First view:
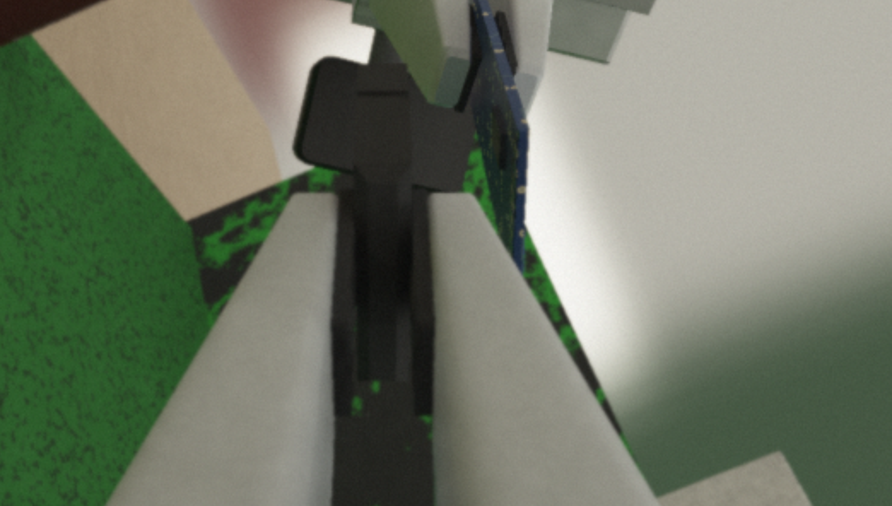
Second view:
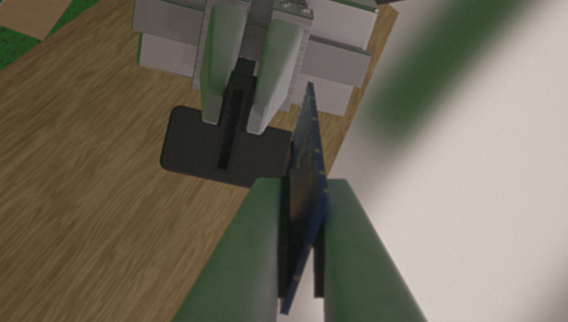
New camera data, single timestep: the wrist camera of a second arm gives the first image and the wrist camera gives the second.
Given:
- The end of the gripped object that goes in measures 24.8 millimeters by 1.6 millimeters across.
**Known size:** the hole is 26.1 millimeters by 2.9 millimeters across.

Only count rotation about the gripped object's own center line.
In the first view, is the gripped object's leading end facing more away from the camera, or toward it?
Toward
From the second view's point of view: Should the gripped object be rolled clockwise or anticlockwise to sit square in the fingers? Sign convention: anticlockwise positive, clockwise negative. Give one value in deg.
16
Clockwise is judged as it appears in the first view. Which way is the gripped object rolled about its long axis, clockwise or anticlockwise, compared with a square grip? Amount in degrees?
Anticlockwise, 16°
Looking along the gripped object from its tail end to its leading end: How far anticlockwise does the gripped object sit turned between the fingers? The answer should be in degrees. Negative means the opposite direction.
-16
